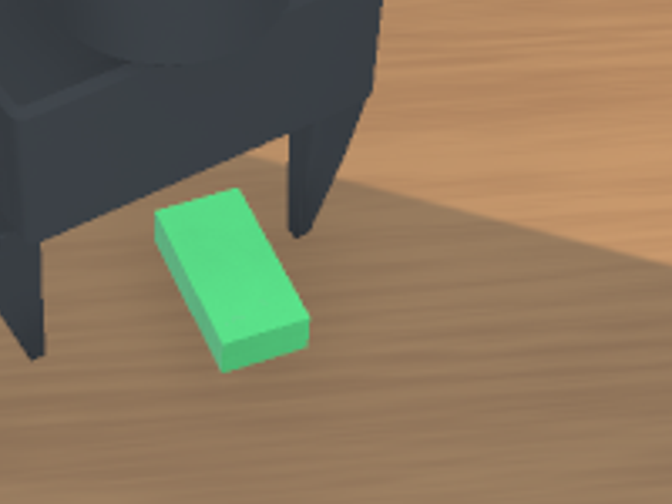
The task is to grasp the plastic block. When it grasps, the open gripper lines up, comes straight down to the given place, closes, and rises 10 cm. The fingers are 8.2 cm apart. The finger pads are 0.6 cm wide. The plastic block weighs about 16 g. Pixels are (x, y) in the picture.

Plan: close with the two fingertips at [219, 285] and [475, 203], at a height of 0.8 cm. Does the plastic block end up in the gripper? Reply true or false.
false
